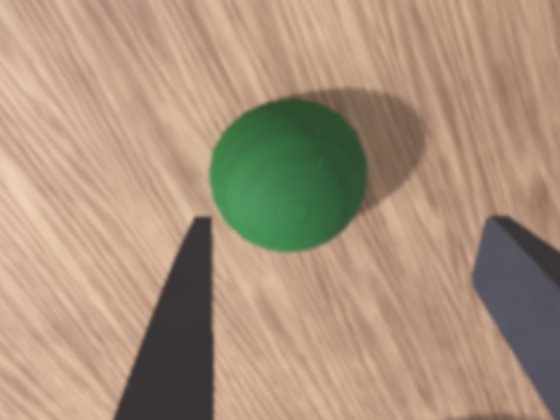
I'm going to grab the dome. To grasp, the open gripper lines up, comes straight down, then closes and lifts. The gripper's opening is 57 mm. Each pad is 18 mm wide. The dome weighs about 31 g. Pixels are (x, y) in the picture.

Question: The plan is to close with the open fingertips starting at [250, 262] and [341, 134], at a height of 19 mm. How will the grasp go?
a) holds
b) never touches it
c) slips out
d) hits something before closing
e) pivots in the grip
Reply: c
